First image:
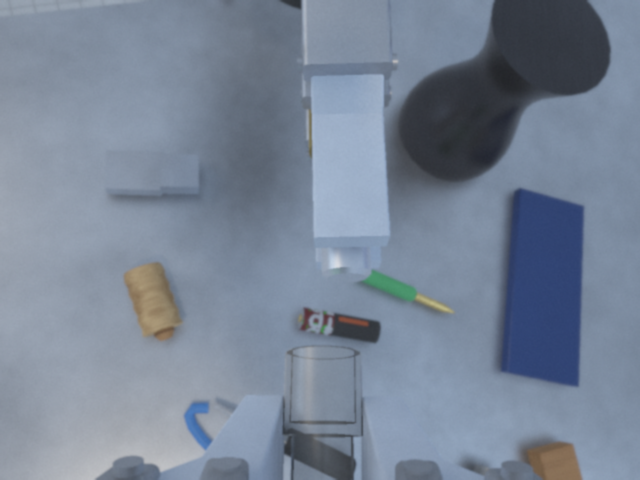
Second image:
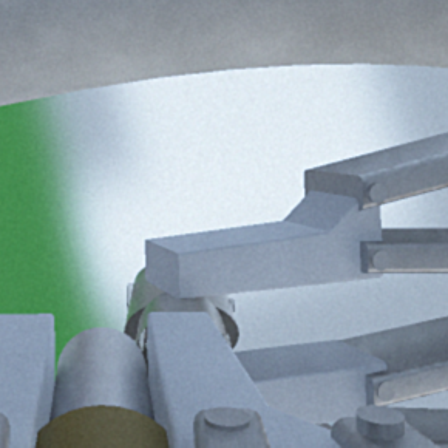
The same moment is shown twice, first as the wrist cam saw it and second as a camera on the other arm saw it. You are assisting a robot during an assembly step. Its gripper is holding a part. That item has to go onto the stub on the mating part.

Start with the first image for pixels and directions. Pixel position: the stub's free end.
(346, 278)
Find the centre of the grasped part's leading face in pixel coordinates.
(323, 352)
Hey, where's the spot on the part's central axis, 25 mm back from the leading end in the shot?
(322, 460)
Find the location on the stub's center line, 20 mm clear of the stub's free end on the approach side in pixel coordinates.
(349, 346)
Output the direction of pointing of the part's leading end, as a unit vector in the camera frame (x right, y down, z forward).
[0.01, -0.92, 0.39]
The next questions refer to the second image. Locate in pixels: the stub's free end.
(101, 368)
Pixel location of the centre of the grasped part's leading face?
(182, 361)
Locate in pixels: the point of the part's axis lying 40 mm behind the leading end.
(180, 309)
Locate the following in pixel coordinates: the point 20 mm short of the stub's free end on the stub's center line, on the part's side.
(101, 331)
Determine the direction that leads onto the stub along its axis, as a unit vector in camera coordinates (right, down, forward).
[-0.01, -0.01, -1.00]
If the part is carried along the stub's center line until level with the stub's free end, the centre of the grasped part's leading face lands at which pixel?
(197, 410)
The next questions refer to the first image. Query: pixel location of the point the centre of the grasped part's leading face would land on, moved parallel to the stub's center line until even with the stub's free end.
(321, 264)
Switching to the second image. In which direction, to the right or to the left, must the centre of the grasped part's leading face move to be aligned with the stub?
Left
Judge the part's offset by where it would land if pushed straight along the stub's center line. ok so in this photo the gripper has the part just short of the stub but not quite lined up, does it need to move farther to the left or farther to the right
farther to the left
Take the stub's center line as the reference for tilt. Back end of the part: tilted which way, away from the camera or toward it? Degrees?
Away from the camera, 2°
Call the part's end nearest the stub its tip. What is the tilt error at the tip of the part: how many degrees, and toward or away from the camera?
2° toward the camera
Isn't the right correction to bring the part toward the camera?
Yes
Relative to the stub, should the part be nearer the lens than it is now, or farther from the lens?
Nearer
